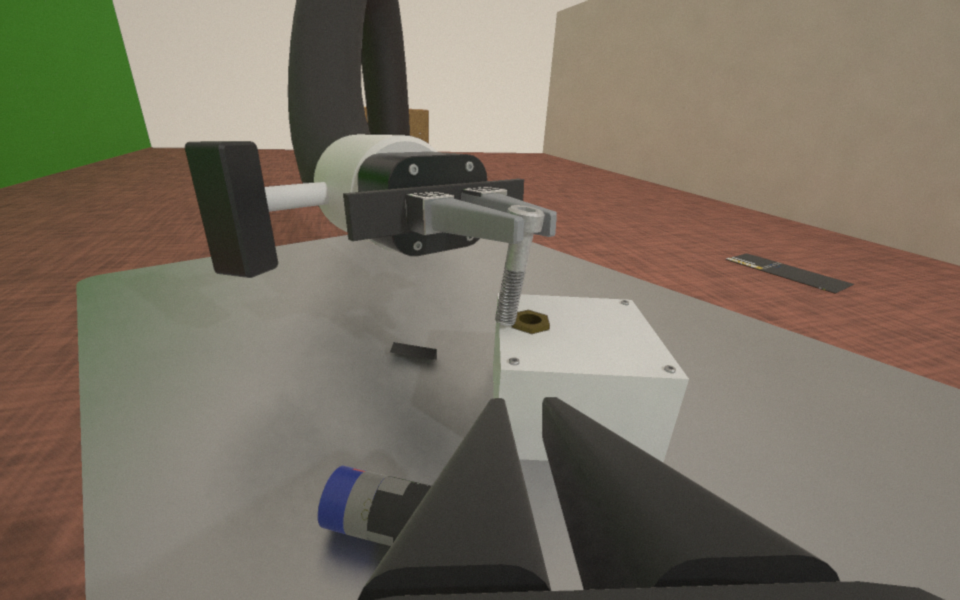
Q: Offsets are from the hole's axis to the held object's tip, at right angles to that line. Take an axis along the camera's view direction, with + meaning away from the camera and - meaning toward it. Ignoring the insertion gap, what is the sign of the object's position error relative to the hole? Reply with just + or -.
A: -
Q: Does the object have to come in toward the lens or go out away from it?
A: out
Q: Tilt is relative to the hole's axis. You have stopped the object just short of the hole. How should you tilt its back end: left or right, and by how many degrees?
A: Left, 6°
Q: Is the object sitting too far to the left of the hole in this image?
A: Yes
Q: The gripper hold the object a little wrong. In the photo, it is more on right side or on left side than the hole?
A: Left side
